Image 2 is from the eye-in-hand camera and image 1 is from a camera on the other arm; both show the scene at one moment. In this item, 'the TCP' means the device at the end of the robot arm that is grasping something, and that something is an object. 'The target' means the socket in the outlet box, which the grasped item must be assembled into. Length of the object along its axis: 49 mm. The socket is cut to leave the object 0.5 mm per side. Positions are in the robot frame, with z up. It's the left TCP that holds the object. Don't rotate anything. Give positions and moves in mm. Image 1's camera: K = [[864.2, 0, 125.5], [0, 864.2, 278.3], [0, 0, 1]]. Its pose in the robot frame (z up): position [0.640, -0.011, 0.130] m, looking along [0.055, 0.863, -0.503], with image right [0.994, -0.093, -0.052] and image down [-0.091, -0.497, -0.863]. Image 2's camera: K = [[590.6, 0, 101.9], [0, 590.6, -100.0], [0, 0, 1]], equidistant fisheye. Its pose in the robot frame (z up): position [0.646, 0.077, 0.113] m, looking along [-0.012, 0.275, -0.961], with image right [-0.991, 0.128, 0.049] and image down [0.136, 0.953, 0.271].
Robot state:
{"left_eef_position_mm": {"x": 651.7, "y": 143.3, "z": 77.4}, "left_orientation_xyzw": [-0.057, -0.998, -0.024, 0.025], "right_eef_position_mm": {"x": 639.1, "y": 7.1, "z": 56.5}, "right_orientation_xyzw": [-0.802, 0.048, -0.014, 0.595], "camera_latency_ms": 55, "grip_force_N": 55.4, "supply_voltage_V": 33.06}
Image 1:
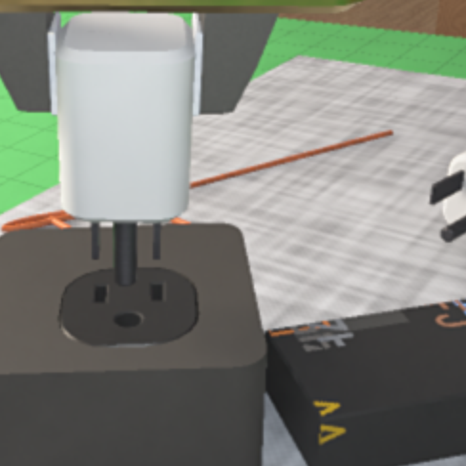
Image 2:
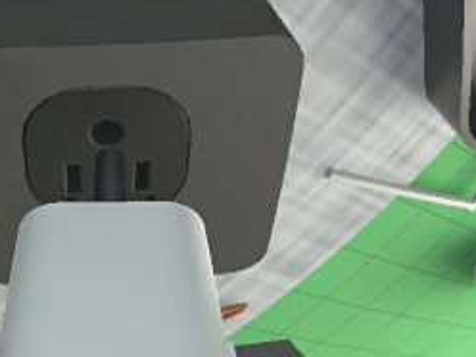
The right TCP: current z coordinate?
56.5 mm
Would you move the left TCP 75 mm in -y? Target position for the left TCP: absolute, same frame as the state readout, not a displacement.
{"x": 651.7, "y": 68.3, "z": 77.4}
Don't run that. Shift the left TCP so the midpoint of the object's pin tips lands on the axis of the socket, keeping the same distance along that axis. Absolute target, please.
{"x": 652.2, "y": 148.1, "z": 77.4}
